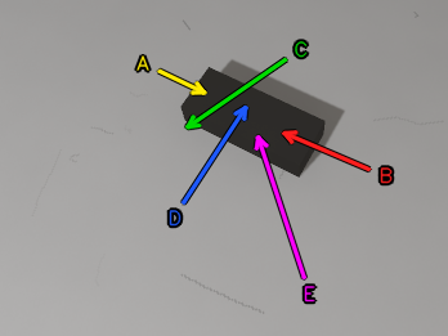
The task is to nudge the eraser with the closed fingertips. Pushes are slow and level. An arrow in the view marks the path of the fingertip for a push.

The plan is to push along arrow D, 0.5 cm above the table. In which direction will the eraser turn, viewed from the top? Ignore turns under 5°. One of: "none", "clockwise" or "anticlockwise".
clockwise
